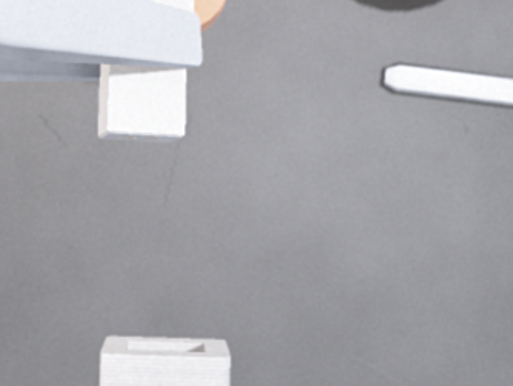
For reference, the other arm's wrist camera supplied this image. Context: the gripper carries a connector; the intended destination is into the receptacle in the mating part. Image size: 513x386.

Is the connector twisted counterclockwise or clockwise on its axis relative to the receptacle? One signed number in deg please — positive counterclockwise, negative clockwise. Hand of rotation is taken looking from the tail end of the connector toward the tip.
+15.7
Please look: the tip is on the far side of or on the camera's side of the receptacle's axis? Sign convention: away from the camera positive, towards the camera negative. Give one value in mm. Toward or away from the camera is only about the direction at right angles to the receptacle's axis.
-3
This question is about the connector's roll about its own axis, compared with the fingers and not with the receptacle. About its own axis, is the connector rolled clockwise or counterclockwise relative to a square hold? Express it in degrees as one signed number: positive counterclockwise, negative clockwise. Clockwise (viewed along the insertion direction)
-26.5
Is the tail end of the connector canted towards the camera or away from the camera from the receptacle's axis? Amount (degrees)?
6.3° away
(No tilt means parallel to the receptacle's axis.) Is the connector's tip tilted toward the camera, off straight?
Yes.
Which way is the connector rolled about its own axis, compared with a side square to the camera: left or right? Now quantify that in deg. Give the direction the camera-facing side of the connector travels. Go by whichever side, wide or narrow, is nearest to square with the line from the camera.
13.8° right
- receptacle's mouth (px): (165, 346)
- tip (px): (140, 137)
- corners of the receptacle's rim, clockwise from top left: (128, 340), (204, 343), (205, 352), (125, 349)
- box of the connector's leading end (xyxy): [97, 132, 184, 143]
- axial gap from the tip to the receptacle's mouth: 25 mm
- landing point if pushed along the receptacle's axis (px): (133, 349)
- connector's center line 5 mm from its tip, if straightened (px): (142, 95)
